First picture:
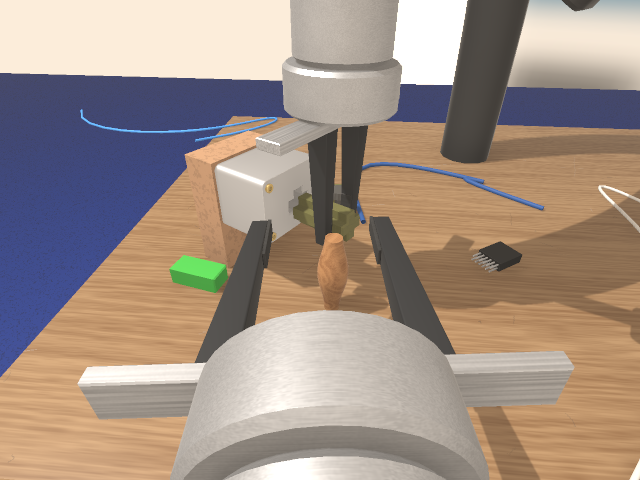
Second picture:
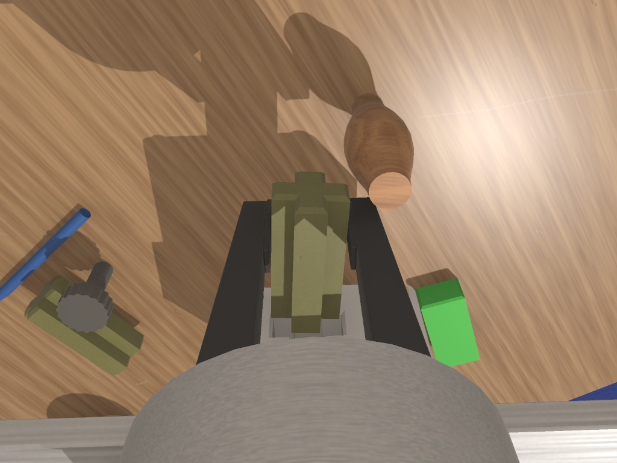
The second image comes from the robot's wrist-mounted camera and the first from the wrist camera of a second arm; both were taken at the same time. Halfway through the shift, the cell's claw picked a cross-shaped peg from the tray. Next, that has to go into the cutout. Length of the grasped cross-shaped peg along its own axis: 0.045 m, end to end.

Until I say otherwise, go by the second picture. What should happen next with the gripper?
Swing the cross-shaped peg's tail end 4° to the left and 2° away from the viewer, pivoting on its tip. Shift the cross-shaped peg 0.6 mm to the right and 3.6 mm toward the viewer. Then guide it straight in.
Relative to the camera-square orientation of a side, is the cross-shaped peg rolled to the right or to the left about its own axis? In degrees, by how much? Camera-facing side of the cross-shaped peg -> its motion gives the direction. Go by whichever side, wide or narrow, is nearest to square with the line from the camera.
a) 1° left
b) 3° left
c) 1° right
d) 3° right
d
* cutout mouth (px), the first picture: (299, 202)
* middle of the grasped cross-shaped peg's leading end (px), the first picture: (301, 206)
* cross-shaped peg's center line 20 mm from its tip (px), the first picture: (322, 215)
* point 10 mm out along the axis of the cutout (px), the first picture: (310, 206)
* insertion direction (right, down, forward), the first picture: [-0.81, -0.34, 0.48]
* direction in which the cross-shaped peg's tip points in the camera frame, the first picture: [-0.77, -0.34, 0.54]
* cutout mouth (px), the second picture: (307, 323)
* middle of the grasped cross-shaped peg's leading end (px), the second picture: (304, 311)
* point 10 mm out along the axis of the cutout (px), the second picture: (306, 298)
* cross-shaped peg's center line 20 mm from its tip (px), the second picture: (307, 261)
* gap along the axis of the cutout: 1.7 mm
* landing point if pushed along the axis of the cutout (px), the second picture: (305, 315)
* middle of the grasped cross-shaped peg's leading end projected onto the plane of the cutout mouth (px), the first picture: (299, 206)
